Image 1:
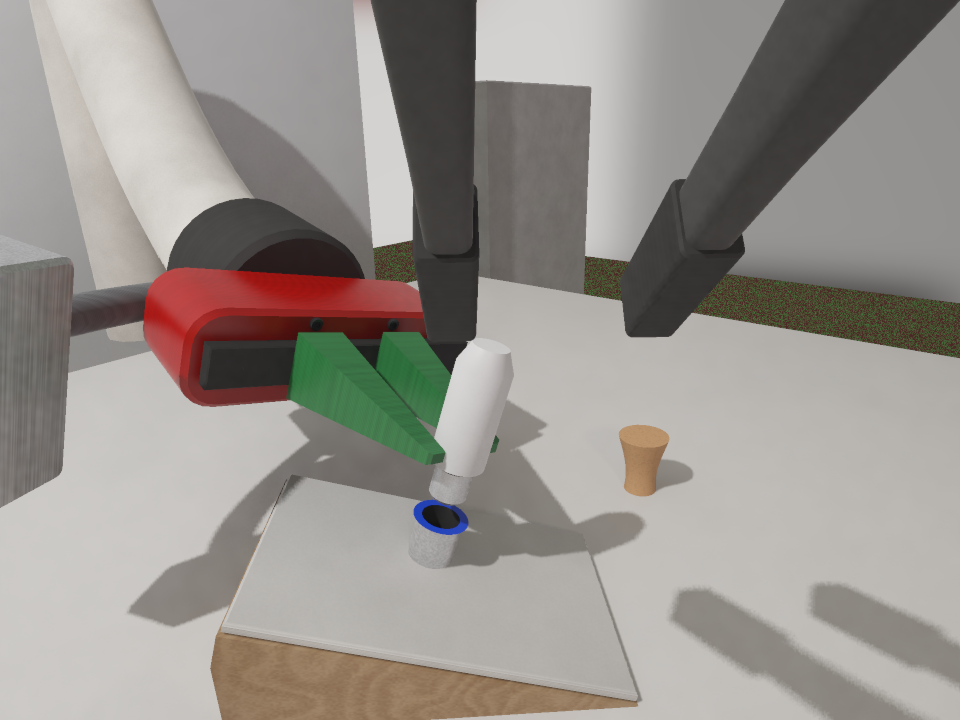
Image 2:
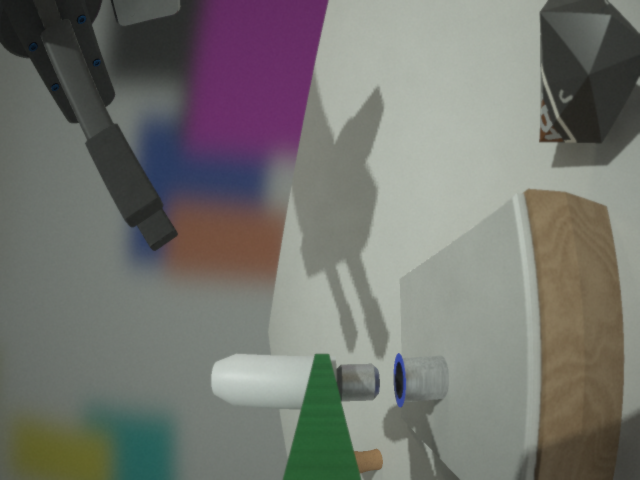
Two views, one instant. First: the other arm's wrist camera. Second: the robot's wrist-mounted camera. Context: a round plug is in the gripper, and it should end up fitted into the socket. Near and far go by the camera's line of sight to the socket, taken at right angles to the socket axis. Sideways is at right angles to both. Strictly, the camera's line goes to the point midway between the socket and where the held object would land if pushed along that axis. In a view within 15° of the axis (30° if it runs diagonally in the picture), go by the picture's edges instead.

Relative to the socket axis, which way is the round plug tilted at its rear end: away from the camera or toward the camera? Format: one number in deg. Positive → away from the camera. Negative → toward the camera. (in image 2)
0
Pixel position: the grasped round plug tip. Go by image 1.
(446, 497)
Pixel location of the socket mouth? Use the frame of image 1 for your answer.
(441, 516)
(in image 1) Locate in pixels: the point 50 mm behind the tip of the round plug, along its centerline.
(487, 358)
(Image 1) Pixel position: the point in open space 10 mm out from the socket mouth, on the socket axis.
(448, 491)
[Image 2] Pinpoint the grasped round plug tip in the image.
(377, 381)
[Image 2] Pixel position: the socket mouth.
(399, 380)
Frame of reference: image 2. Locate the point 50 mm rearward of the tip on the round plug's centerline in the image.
(228, 379)
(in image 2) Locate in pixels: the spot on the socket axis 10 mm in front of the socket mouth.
(369, 381)
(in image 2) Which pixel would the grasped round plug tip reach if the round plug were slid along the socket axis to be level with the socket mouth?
(399, 380)
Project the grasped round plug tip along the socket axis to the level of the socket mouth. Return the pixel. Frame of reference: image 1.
(440, 516)
